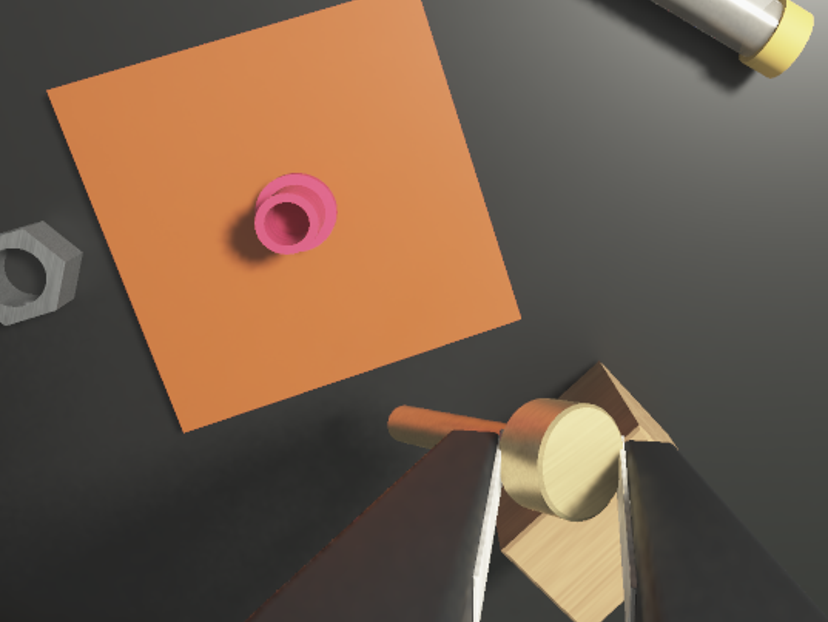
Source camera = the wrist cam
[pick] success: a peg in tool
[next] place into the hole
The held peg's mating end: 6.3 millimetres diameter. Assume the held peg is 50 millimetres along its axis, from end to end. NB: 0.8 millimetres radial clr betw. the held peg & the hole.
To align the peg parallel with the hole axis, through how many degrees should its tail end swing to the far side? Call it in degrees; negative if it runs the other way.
+23.2
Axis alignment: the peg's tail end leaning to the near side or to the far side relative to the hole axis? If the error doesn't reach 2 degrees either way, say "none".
near side
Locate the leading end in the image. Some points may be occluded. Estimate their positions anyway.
[403, 423]
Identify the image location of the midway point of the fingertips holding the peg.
[560, 453]
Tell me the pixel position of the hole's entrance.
[286, 223]
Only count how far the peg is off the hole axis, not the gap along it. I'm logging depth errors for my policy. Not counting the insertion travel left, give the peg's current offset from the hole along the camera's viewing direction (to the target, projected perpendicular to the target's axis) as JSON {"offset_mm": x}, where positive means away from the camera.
{"offset_mm": 28.3}
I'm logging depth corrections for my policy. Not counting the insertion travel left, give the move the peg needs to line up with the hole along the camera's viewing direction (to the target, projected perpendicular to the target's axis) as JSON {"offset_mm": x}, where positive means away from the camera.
{"offset_mm": -28.3}
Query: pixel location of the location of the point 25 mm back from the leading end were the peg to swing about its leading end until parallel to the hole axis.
[400, 492]
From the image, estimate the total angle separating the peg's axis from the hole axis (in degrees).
32.7
